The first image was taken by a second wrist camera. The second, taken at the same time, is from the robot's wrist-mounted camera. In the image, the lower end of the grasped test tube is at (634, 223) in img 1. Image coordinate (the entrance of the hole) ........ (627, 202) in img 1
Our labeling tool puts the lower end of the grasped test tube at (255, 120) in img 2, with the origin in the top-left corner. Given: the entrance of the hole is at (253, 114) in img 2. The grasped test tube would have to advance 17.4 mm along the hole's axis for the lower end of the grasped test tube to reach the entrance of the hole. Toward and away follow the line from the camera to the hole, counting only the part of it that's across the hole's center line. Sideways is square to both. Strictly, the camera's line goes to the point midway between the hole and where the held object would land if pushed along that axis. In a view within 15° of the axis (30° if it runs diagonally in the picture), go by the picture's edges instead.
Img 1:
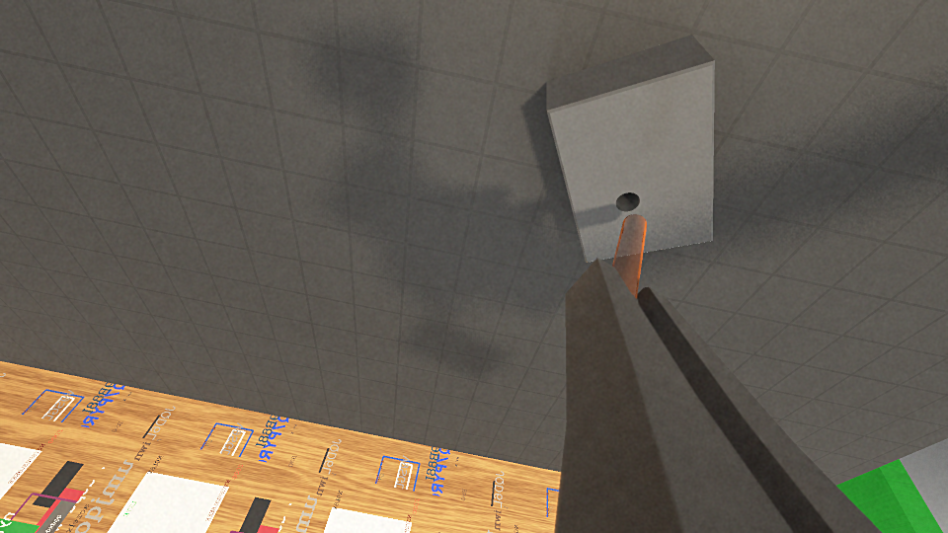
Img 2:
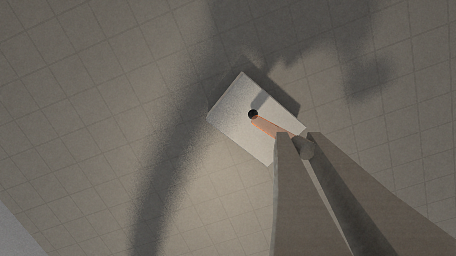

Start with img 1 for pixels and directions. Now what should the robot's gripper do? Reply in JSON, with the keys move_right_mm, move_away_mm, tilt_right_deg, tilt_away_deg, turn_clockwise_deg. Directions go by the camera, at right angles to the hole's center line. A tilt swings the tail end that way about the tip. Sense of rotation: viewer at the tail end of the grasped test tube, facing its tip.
{"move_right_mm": -0.7, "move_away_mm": 0.9, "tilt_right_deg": 10, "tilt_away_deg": 15, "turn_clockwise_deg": 0}
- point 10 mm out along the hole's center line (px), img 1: (630, 215)
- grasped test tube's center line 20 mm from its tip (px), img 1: (630, 245)
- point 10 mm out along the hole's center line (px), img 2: (254, 116)
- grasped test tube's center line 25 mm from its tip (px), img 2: (269, 128)
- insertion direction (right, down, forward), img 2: [0.00, -0.30, 0.95]
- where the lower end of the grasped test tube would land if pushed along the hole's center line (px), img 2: (253, 115)
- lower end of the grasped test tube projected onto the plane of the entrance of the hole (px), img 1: (628, 200)

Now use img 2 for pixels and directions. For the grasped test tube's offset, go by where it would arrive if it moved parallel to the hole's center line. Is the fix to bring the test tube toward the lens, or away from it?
Toward the lens, 1.1 mm.

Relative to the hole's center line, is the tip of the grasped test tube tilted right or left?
left
